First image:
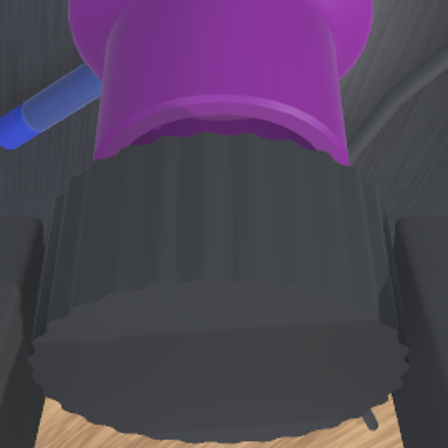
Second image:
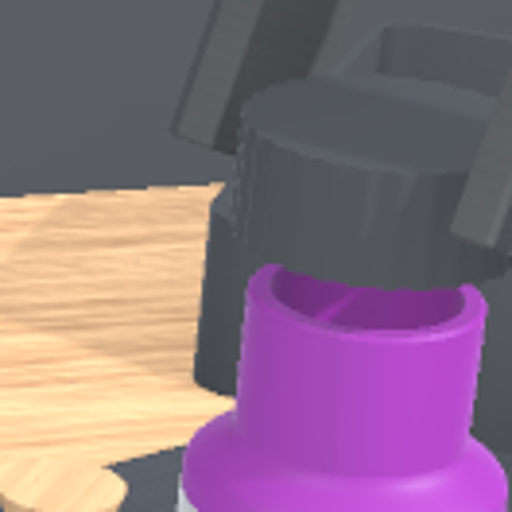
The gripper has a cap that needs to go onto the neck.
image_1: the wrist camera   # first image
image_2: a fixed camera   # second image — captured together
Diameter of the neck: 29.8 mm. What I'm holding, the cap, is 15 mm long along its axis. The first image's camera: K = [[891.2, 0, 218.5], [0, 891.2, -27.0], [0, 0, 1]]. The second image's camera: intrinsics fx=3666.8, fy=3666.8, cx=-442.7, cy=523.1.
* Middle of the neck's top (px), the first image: (220, 180)
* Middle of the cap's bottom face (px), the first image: (218, 234)
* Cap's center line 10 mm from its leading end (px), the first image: (218, 323)
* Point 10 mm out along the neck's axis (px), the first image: (220, 259)
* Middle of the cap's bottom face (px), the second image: (376, 235)
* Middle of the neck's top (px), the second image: (367, 292)
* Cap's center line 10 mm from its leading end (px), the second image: (386, 160)
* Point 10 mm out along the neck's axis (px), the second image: (376, 218)
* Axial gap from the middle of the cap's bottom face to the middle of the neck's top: 7.5 mm
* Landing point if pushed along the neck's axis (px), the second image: (369, 290)
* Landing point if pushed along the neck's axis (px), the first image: (218, 176)

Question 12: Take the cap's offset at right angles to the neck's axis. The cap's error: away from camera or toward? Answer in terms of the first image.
Toward the camera.

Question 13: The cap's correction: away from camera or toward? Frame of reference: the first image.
Away from the camera.

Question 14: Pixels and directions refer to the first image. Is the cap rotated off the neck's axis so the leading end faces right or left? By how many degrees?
0 degrees

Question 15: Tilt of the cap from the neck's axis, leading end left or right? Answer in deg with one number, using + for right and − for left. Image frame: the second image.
0

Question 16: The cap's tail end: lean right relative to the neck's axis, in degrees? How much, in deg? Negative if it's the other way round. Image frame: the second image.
0
